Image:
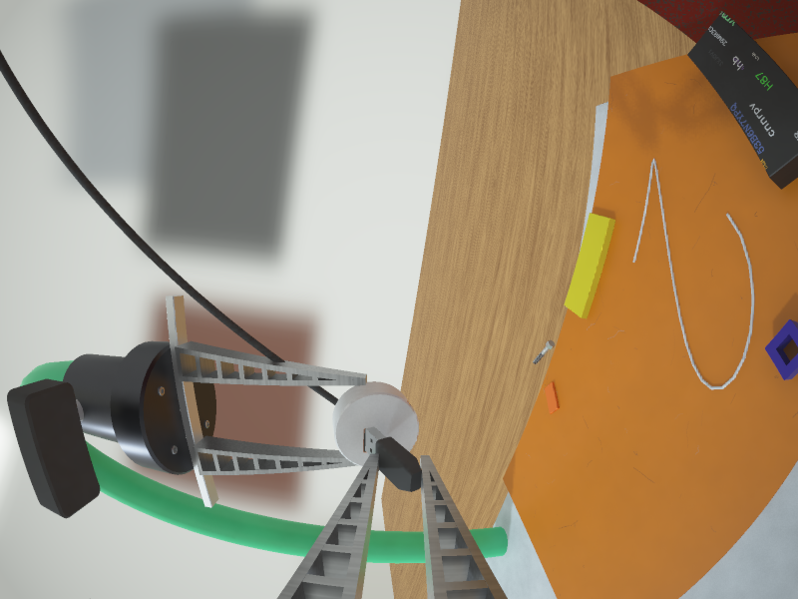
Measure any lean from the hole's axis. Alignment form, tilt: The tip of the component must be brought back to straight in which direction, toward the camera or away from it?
The tip must be brought back 9.3° away from the camera.
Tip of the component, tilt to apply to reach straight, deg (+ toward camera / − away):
-9.3°
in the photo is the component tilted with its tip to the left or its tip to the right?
left
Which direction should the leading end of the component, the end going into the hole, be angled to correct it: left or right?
right
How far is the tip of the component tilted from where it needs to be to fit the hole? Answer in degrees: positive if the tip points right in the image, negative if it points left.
-18.3°
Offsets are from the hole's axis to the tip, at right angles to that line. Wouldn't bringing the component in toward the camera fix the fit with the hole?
No
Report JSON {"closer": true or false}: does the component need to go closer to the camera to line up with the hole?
{"closer": false}
